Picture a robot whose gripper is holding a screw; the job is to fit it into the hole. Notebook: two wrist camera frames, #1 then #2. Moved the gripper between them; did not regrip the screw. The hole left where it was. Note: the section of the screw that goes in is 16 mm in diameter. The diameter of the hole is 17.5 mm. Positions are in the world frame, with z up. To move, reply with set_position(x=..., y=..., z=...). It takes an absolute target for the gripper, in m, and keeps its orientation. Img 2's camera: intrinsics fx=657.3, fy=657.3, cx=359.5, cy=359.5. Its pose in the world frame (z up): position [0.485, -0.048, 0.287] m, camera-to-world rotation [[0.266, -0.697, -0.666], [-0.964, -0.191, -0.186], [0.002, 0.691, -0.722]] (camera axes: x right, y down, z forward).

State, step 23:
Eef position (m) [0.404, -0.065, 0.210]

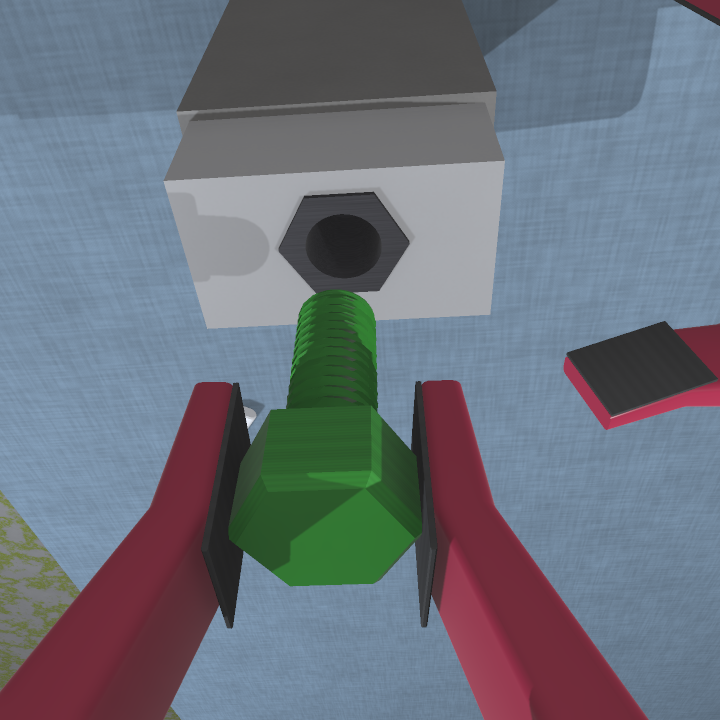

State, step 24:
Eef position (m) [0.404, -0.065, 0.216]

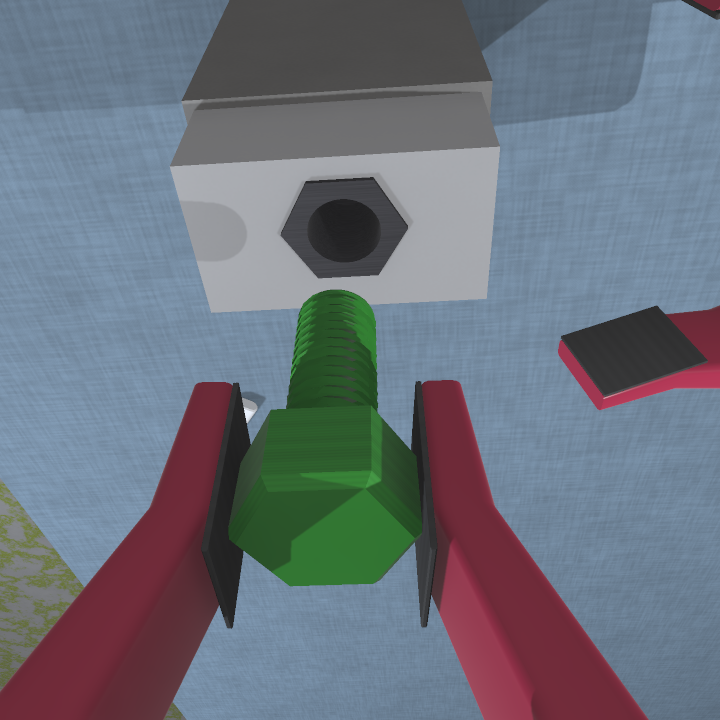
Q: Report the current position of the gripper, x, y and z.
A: [0.404, -0.065, 0.216]

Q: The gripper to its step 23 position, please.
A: set_position(x=0.404, y=-0.065, z=0.210)
